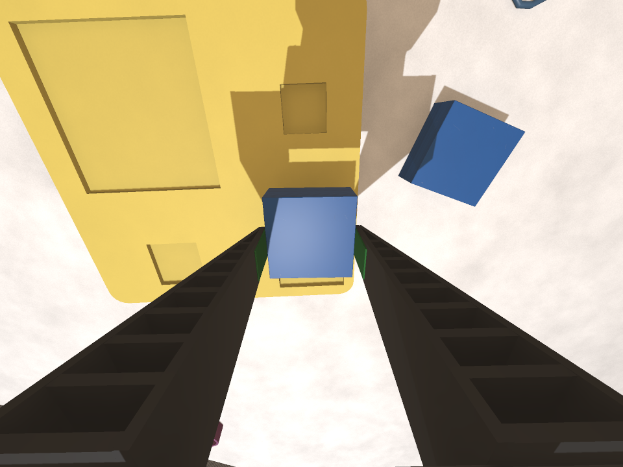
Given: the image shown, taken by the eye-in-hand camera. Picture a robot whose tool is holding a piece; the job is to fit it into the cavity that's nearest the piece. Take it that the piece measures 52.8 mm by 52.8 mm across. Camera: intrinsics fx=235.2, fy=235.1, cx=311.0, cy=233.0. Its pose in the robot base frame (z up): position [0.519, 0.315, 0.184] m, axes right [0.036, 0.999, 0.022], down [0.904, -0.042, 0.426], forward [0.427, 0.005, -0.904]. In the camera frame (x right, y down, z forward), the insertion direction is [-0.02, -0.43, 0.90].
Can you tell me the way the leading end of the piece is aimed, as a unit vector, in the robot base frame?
[0.04, 0.01, -1.00]

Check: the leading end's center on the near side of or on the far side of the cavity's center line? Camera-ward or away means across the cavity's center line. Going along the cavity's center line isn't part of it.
Near side

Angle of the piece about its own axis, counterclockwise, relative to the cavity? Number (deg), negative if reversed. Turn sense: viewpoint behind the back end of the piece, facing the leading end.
-1.4

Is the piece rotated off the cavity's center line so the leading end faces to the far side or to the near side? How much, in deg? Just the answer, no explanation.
2.3° to the far side

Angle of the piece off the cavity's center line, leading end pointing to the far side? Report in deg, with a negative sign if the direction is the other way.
+2.3

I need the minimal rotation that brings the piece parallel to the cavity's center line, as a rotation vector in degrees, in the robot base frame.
[-1, 2, 0]
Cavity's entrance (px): (310, 258)
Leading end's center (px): (310, 225)
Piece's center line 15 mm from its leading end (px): (310, 233)
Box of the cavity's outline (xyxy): [273, 226, 345, 287]
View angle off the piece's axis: 21.0°
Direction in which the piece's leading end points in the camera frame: [-0.01, -0.39, 0.92]
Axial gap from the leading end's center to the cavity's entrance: 11.3 mm
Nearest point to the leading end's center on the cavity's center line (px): (311, 266)
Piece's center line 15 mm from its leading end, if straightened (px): (310, 234)
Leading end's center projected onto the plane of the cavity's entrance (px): (310, 219)
